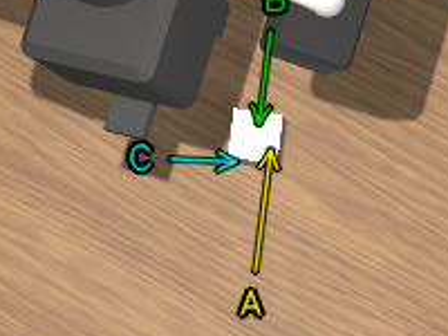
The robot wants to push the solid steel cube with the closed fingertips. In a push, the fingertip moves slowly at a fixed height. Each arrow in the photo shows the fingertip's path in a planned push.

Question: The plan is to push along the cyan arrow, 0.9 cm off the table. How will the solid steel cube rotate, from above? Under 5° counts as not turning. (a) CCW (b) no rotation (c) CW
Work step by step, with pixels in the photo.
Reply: The push goes from (170, 158) to (235, 161).
In the photo, it goes mostly right.
The center of mass is at (256, 139).
The push's line passes below the center of mass.
Pushing right, below the center of mass, turns it counterclockwise.
Answer: a
